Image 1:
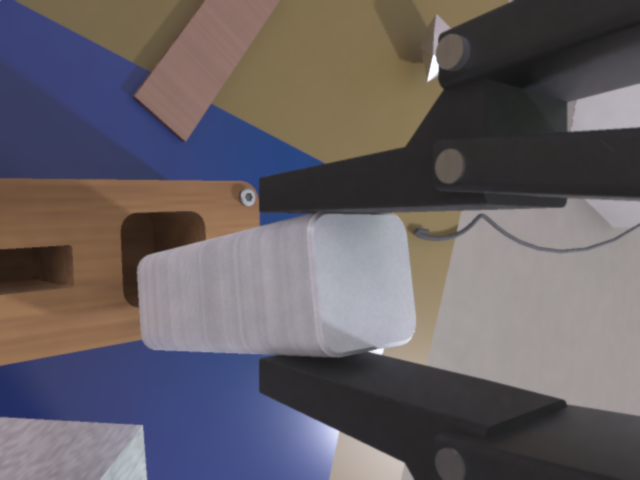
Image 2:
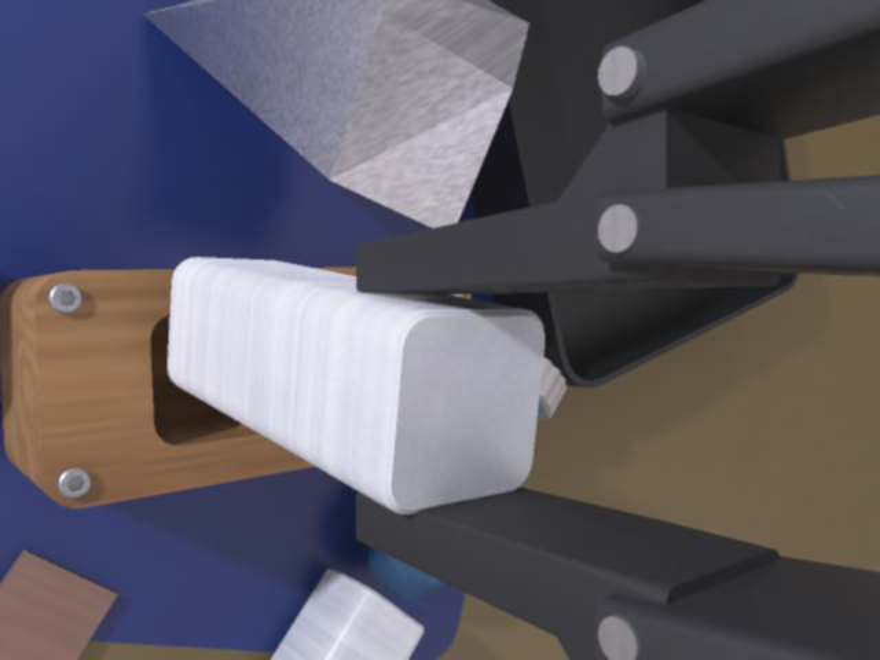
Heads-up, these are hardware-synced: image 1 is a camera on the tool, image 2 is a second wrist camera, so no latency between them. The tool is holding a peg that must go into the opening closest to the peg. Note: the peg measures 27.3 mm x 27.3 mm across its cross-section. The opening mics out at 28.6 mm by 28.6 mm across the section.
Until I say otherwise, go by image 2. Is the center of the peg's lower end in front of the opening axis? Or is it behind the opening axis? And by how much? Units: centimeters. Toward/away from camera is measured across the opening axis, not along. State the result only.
in front, 0.18 cm
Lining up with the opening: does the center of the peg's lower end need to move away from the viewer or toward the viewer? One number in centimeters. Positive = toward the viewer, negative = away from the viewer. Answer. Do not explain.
-0.18
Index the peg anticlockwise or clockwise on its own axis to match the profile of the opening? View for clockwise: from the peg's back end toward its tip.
anticlockwise
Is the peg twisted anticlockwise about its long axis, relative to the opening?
no
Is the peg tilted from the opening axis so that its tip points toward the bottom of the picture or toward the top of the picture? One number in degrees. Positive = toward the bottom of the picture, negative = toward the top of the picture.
-8
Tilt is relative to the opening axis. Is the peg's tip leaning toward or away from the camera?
It's leaning toward the camera.
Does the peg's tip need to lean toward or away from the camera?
It needs to lean away from the camera.
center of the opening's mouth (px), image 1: [166, 257]
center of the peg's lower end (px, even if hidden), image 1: [182, 299]
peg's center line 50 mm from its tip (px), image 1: [282, 288]
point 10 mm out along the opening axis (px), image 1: [182, 259]
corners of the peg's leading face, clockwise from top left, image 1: [138, 257], [216, 255], [222, 337], [143, 348]
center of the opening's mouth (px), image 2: [217, 376]
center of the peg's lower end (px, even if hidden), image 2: [231, 322]
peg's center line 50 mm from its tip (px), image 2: [360, 369]
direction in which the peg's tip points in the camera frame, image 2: [-0.61, -0.14, 0.78]
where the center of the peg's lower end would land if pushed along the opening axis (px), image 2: [215, 322]
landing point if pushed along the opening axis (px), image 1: [167, 296]
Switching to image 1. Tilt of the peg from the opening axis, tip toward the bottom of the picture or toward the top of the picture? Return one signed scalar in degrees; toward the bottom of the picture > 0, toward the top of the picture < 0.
8
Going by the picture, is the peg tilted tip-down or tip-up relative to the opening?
tip-down
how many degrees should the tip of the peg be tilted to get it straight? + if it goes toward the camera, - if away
+3°
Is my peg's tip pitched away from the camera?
Yes.
